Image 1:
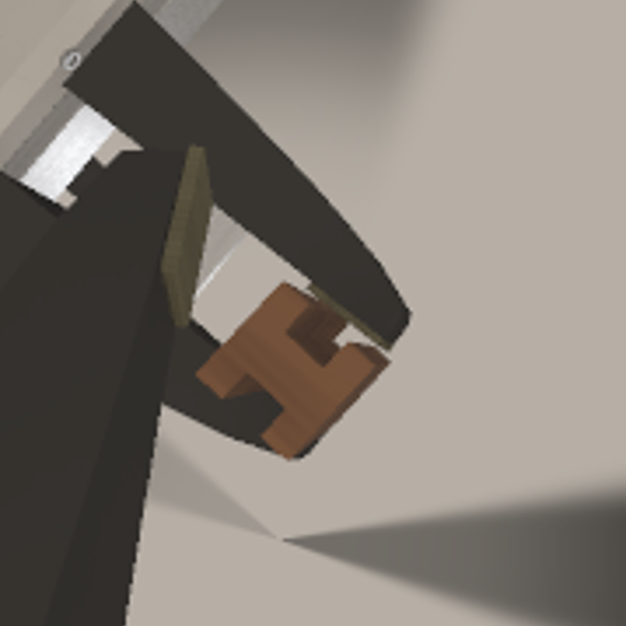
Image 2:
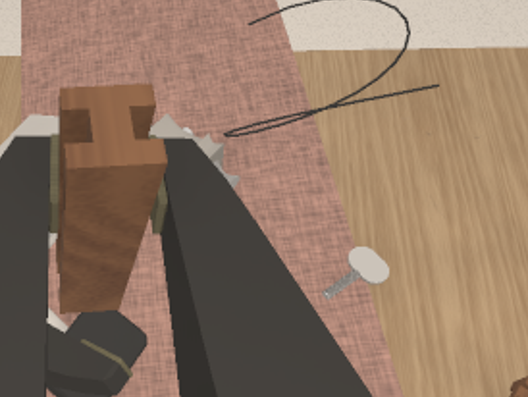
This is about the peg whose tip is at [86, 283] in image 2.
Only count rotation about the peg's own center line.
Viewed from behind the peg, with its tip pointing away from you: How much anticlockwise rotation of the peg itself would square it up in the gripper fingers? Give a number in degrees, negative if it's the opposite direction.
-5
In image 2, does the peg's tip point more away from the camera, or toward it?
Away
